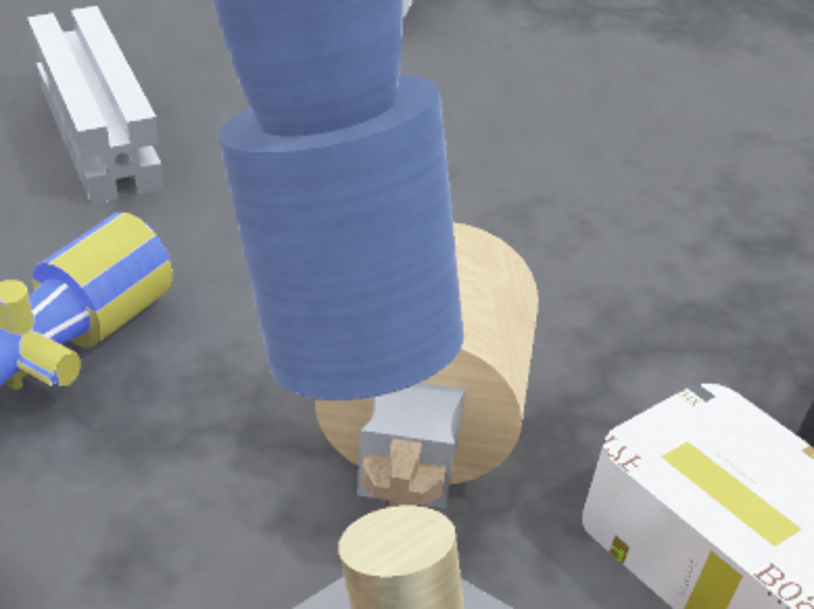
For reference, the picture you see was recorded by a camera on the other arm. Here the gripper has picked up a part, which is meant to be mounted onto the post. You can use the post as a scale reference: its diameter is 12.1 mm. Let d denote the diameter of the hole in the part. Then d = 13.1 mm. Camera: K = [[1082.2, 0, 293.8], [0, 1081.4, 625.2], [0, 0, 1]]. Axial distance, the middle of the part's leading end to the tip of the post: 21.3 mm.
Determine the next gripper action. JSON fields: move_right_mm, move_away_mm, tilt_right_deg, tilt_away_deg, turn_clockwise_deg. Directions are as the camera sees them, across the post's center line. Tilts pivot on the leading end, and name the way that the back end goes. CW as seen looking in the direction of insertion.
{"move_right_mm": 0.0, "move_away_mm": 0.0, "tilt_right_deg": 0, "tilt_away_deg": 0, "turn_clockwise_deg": 0}
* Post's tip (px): (396, 539)
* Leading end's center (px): (366, 352)
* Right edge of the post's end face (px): (454, 530)
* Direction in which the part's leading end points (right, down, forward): [0.19, 0.75, 0.63]
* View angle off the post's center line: 54°
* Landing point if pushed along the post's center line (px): (396, 539)
